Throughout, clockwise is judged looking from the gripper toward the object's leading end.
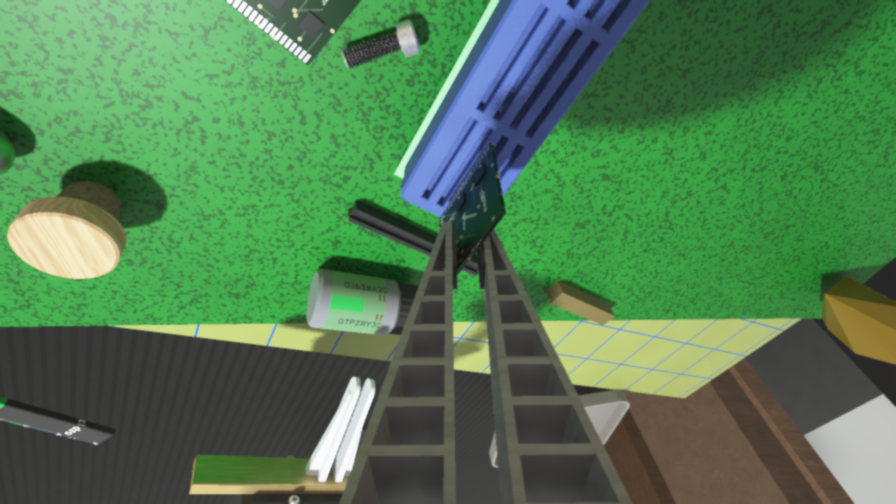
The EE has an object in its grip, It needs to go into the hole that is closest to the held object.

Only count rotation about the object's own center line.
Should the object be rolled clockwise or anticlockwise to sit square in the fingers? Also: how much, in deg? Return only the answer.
Anticlockwise, 30°
